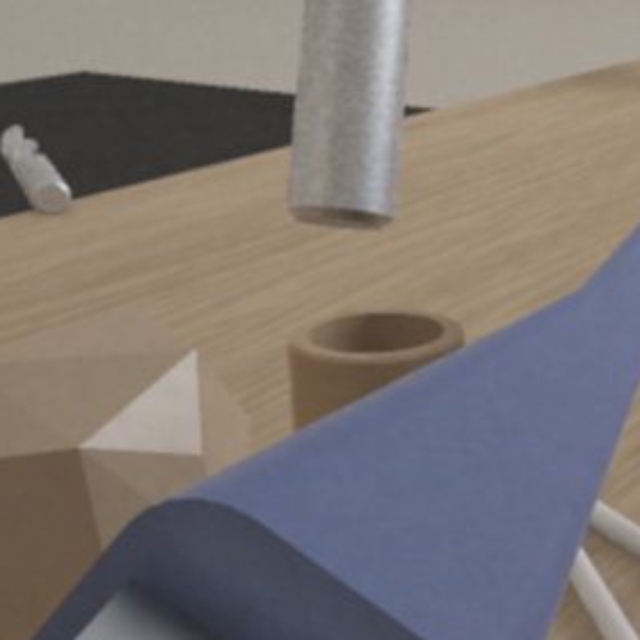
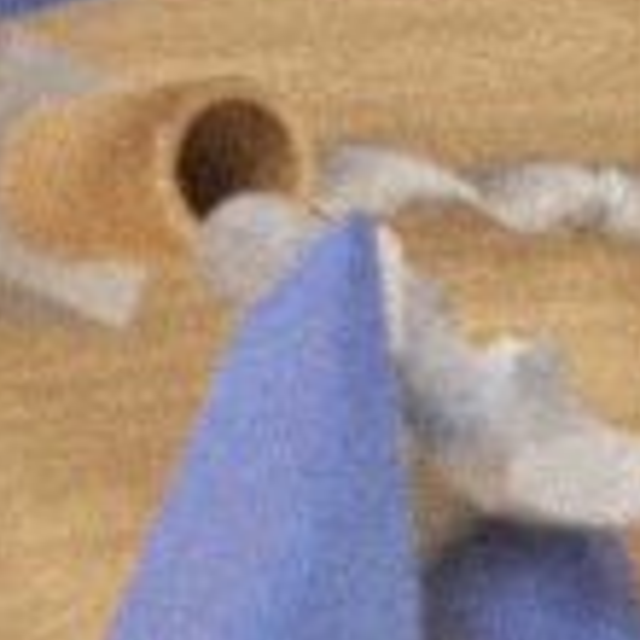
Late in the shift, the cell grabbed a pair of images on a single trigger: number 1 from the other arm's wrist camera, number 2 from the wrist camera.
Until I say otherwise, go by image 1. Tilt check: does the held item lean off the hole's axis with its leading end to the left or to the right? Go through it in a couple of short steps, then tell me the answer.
Leading end at (340, 224)
10 mm back along its center line: (348, 126)
If it were straight, that would be at (334, 125)
The difference has a component of 14.2 px to the right
At about 10.57 px/mm, that's 14.2 / 10.57 = 1.3 mm
Its back end leans asin(1.3 / 10) = 7° that way, so its leading end points to the left
Answer: Left
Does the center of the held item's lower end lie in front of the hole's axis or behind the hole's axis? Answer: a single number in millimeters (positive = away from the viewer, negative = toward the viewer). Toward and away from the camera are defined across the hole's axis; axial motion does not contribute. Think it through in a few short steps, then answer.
Image 1: leading end at (340, 224), hole at (376, 332)
Image 2: leading end at (252, 253), hole at (238, 169)
Let g be the gap along the axis, d the offset away from image 1's camera, and s the offset to the right in image 1
s ≈ -2.9 mm
In image 1 it looks 11.1 mm out along the axis: 0.95 g + 0.31 d = 11.1
In image 2 it looks 0.7 mm out along the axis: 0.51 g - 0.68 d - 0.53 s = 0.7
Solving: g = 9.1 mm, d = 8.0 mm
Answer: +8.0
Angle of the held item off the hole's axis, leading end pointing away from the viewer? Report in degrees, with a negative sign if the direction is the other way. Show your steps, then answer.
If it were straight, the held item would be seen about 76° from end-on
It's seen about 96° from end-on
Its back end leans 96 - 76 = 20° away from the viewer, so its leading end points toward the viewer
Answer: -20
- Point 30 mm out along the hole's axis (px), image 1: (360, 24)
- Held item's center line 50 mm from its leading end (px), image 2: (394, 343)
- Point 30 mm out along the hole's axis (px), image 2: (430, 155)
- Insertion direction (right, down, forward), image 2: [-0.55, 0.03, 0.83]
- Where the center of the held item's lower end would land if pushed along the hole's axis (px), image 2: (199, 254)
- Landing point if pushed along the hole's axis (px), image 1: (345, 309)
